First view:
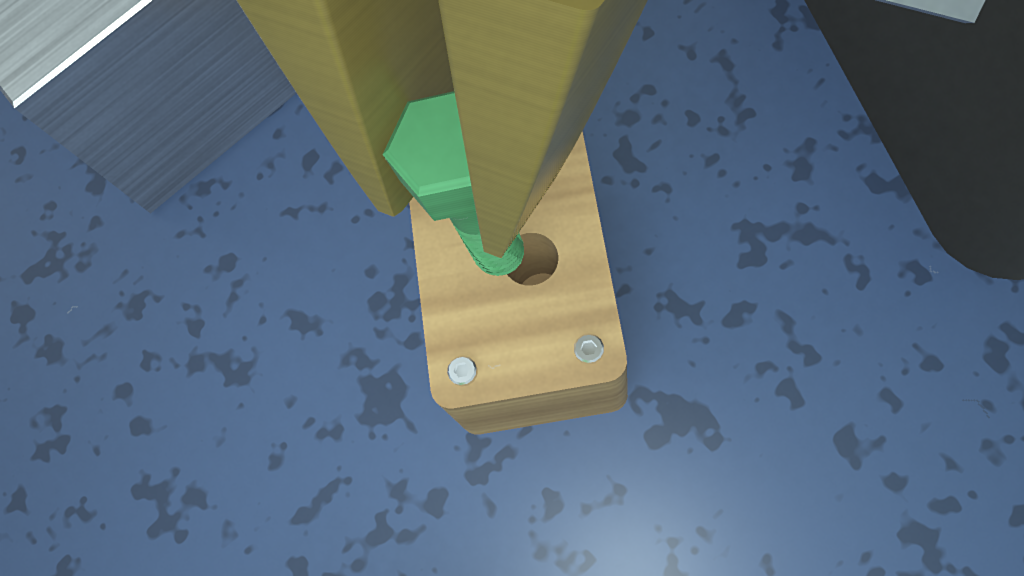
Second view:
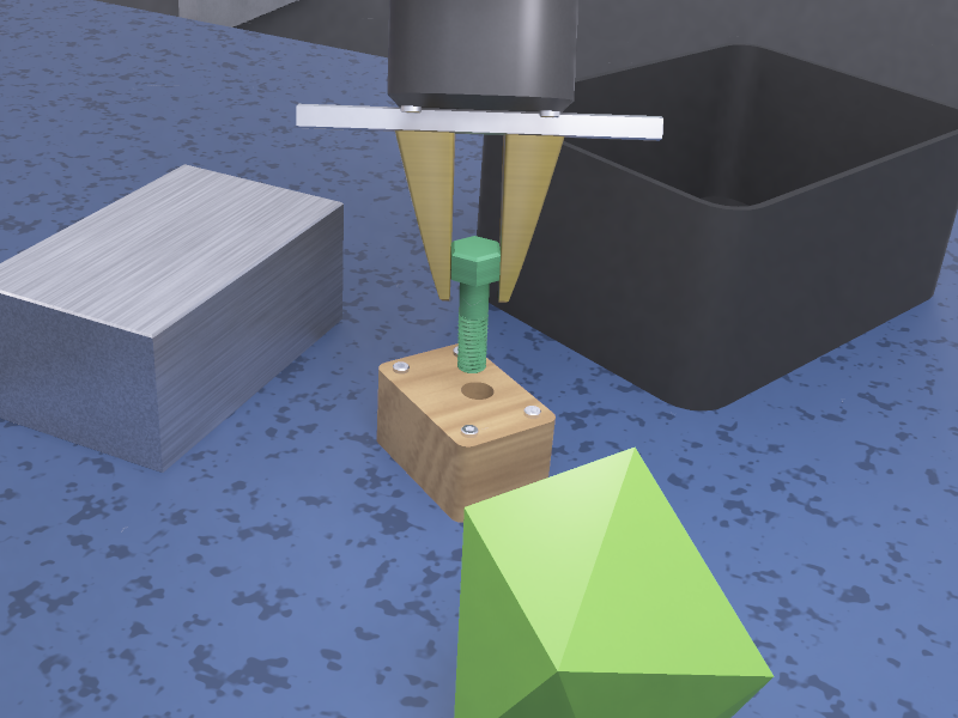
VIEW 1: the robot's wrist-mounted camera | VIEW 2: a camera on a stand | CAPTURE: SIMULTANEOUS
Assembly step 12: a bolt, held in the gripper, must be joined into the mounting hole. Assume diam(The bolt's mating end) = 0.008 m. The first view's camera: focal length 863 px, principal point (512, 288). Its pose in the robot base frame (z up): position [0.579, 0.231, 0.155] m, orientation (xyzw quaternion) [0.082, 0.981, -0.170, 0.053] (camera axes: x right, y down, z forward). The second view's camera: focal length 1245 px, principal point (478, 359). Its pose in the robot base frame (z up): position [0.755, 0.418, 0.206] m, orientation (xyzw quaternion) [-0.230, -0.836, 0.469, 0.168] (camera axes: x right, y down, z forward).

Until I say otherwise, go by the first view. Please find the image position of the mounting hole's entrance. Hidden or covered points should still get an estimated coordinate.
(530, 258)

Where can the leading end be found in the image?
(499, 252)

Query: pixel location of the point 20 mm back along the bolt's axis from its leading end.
(471, 197)

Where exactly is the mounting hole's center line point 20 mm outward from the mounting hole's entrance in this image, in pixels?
(514, 208)

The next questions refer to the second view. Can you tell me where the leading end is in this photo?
(471, 366)

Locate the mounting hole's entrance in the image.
(477, 390)

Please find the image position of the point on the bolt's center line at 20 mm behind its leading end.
(473, 301)

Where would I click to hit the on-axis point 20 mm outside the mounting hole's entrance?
(482, 327)

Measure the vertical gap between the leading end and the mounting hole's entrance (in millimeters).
10.0

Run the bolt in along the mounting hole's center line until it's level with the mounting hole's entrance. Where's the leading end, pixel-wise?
(469, 397)

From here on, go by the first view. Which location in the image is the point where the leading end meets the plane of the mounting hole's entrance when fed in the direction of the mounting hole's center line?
(508, 274)

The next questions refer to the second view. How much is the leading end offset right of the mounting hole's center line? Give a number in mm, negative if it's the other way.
-2.1

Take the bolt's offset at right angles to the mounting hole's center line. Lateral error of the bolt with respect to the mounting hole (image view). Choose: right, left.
Left

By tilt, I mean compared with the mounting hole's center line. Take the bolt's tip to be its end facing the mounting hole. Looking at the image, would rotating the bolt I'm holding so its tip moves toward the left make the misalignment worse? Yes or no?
No

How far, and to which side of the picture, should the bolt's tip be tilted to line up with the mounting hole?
2° to the left

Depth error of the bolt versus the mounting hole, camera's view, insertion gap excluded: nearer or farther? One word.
nearer

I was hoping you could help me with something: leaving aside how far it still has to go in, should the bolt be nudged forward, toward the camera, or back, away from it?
back

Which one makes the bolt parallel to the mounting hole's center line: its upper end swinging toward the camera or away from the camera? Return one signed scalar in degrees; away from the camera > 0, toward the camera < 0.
1

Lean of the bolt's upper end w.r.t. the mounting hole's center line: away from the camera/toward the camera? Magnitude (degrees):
1 deg toward
